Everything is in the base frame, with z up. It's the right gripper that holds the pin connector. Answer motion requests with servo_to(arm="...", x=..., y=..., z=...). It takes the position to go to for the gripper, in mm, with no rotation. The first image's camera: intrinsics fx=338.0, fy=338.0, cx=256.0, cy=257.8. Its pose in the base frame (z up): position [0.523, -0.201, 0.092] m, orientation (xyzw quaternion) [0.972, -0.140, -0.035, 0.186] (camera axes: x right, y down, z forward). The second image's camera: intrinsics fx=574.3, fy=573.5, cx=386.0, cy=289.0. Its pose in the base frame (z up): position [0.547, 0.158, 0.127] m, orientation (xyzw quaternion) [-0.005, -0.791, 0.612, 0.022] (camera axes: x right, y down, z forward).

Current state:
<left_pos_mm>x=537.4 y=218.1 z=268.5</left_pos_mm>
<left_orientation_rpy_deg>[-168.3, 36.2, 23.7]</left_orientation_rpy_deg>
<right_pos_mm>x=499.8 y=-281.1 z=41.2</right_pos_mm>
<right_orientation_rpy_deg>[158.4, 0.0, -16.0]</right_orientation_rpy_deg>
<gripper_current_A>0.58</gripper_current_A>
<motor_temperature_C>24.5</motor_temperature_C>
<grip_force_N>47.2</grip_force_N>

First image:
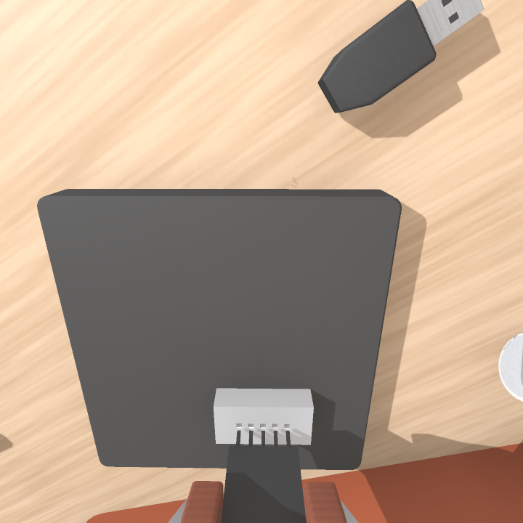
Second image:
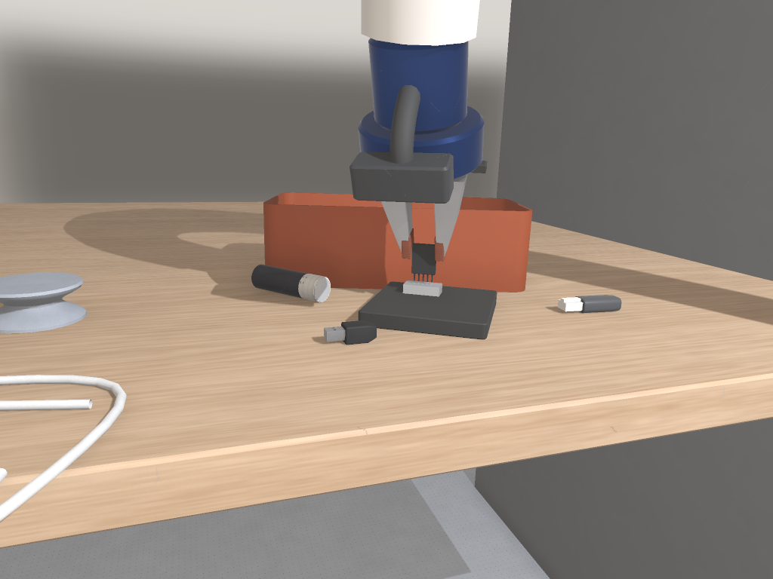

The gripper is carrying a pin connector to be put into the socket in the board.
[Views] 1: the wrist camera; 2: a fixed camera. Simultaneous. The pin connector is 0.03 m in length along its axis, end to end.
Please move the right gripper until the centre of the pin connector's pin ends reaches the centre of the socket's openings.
servo_to(arm="right", x=499.8, y=-281.0, z=39.3)

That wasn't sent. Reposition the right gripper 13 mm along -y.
servo_to(arm="right", x=499.8, y=-294.1, z=41.2)
